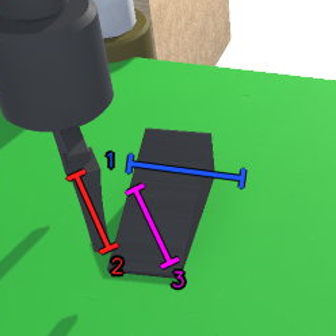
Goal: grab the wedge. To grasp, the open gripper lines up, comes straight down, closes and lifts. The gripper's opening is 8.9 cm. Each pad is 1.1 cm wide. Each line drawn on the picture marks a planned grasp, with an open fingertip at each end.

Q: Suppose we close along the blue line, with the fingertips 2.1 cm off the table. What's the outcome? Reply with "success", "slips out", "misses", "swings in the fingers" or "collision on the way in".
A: success
